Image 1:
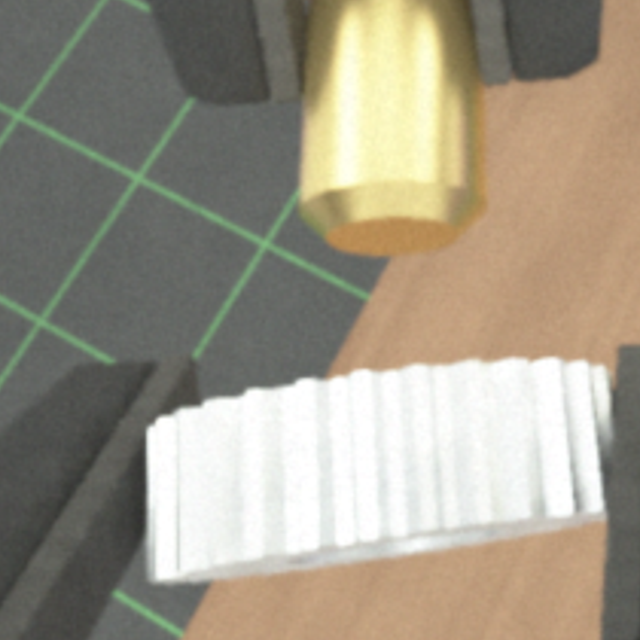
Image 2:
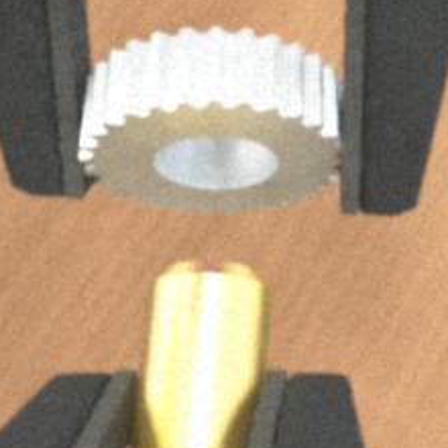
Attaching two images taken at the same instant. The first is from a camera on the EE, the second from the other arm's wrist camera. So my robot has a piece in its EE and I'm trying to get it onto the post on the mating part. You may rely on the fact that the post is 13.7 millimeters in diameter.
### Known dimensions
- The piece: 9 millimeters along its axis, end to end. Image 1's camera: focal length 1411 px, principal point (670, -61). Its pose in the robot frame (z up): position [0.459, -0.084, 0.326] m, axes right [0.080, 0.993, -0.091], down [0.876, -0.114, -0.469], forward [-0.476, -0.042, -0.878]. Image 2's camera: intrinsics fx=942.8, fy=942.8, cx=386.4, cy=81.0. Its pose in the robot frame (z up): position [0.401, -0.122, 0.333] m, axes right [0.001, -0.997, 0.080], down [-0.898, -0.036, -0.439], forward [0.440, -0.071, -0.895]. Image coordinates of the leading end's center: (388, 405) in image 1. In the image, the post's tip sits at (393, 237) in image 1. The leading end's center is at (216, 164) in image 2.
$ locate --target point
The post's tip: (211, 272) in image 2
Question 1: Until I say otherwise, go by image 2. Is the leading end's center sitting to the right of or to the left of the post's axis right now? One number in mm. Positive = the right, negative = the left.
0

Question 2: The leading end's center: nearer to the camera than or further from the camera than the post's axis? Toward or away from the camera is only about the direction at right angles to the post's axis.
nearer

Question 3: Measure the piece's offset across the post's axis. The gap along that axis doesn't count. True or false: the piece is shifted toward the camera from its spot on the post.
True

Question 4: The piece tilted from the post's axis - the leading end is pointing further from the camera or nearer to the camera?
nearer

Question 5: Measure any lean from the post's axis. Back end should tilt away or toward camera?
toward
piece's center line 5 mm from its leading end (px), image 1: (393, 483)
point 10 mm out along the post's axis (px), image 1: (392, 377)
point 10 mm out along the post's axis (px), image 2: (219, 188)
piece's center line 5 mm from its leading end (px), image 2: (218, 126)
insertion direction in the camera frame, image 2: [0.00, 0.89, -0.45]
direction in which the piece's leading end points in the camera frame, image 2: [0.06, 0.86, -0.50]
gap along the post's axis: 12 mm
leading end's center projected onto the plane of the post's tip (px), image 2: (207, 267)
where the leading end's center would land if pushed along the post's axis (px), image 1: (390, 229)

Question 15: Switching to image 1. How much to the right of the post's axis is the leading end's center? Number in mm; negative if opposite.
0

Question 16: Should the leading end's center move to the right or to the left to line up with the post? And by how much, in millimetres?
0 mm
